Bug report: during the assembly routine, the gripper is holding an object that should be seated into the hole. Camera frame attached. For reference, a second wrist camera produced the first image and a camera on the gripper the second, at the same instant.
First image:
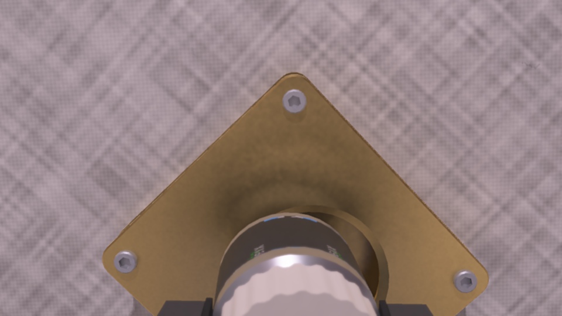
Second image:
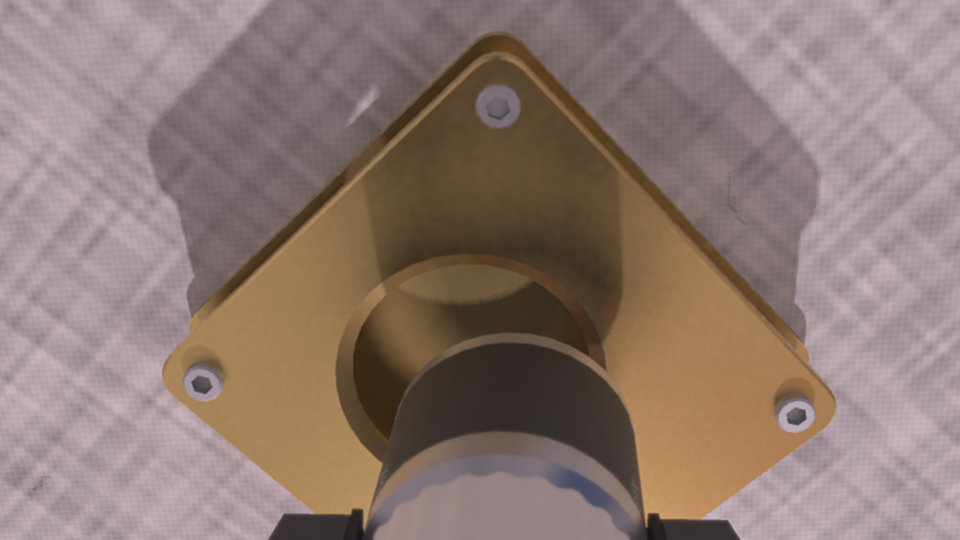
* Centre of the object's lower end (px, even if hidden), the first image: (287, 276)
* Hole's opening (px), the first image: (311, 279)
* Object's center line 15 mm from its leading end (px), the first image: (291, 303)
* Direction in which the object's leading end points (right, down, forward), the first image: [-0.04, -0.18, 0.98]
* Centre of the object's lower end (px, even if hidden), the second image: (514, 432)
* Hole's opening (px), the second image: (470, 379)
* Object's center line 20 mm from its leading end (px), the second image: (507, 526)
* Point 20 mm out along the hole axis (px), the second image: (467, 461)
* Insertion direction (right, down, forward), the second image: [0.01, -0.39, 0.92]
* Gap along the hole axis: 7.4 mm
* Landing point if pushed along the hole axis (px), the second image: (513, 403)
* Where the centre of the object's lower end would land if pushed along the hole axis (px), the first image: (287, 264)

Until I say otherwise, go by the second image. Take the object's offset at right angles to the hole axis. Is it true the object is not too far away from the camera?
No

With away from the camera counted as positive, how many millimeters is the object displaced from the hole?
3.7 mm

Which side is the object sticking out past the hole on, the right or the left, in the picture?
right

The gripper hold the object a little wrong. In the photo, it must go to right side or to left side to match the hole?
Left side

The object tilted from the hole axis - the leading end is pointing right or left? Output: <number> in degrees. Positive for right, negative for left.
3

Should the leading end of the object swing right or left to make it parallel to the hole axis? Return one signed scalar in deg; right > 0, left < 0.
-3

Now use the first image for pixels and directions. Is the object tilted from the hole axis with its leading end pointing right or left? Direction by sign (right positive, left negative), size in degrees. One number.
-3

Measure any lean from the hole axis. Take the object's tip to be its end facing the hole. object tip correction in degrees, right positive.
3

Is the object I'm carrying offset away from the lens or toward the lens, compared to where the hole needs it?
It's offset toward the lens.

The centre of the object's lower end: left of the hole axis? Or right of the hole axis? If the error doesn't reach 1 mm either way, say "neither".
Left

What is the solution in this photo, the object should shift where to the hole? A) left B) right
B
